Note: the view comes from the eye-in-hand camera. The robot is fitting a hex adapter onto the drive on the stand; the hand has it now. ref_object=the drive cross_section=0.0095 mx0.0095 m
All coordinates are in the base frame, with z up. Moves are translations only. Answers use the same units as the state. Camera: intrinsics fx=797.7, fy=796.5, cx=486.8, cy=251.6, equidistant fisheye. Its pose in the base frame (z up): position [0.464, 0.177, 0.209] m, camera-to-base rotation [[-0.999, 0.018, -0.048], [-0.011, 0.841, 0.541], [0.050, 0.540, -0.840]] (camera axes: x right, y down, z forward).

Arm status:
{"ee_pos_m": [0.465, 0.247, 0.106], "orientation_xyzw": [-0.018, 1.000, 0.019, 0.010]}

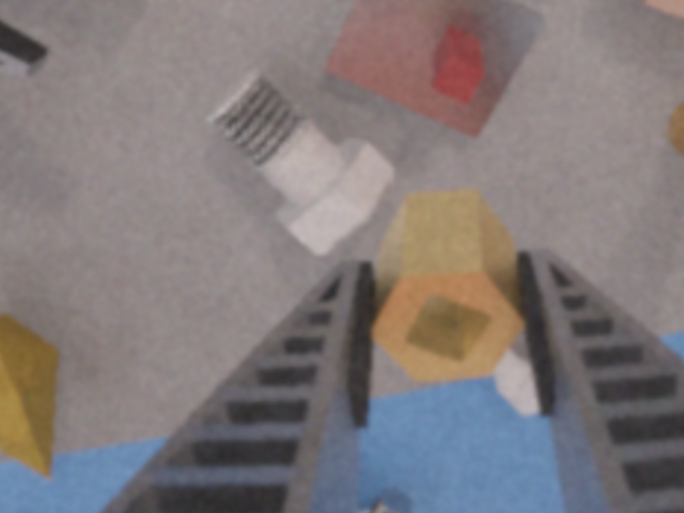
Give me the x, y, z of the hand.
[0.465, 0.247, 0.106]
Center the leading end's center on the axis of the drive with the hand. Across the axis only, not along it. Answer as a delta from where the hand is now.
[-0.003, -0.005, 0.000]
